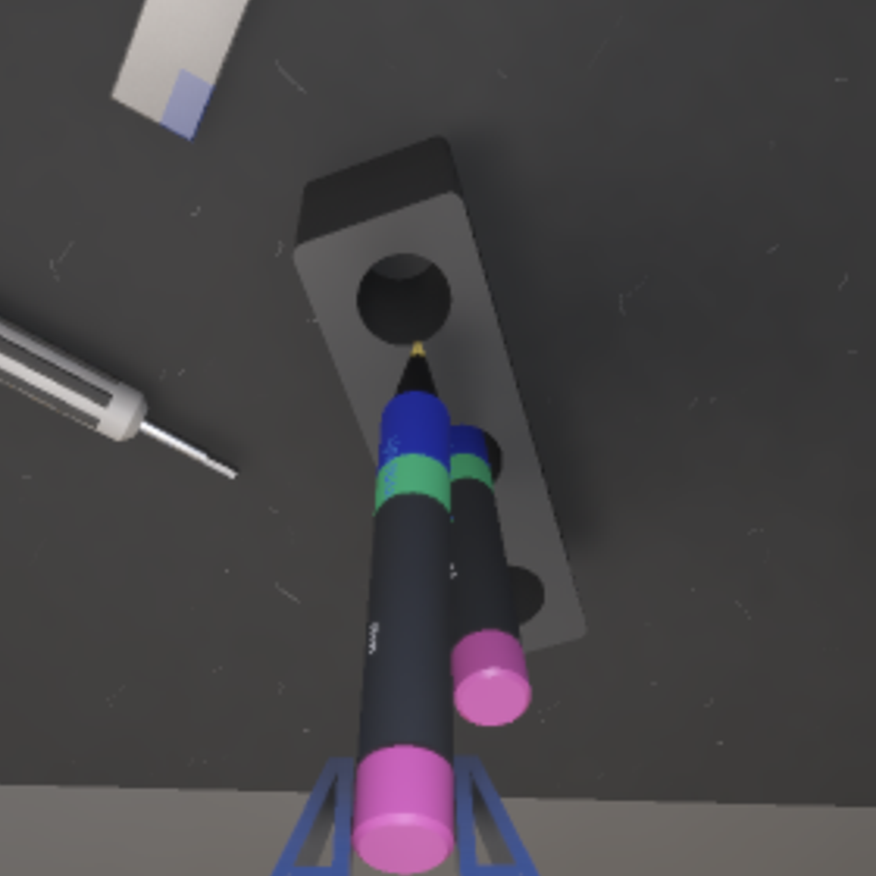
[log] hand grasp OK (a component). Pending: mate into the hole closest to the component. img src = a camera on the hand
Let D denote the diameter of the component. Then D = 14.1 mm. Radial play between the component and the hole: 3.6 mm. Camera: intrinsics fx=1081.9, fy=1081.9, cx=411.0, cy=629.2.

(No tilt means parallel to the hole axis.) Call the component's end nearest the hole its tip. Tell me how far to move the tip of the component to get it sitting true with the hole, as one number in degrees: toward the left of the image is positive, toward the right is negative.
4°
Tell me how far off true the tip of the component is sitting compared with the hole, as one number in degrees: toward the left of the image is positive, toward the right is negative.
-4°
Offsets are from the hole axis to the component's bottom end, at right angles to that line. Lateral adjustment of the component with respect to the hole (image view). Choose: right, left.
Left
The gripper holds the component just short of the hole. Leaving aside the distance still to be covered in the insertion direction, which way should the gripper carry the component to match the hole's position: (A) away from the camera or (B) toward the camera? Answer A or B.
B
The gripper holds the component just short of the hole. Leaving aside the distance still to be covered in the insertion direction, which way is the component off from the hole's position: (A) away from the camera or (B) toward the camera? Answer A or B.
A
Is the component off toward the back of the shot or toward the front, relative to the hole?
Toward the back
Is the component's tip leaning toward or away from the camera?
It's leaning toward the camera.
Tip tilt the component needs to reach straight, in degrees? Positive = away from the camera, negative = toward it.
+7°
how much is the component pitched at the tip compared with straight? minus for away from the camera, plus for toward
+7°
